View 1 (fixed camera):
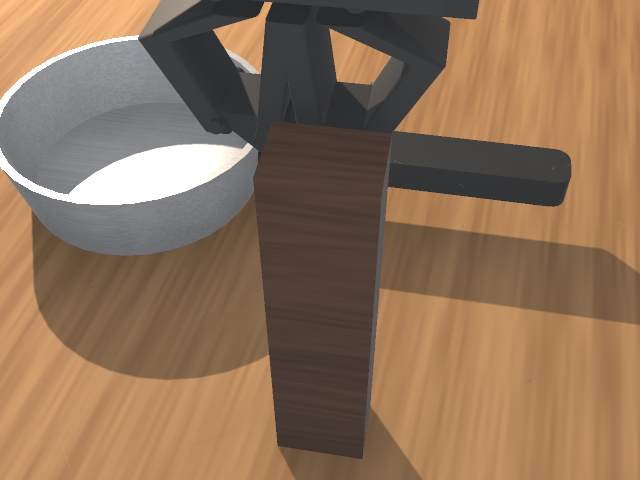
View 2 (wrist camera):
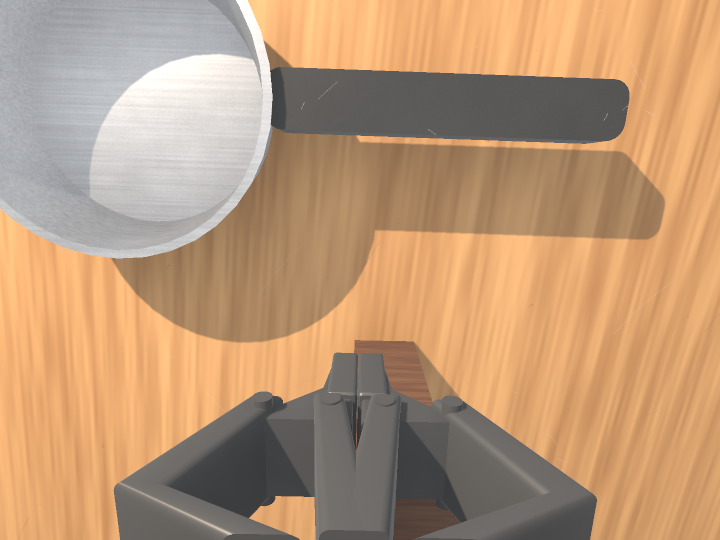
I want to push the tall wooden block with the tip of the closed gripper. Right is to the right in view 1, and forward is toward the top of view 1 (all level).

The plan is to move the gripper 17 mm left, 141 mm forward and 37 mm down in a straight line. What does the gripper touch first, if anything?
Nothing
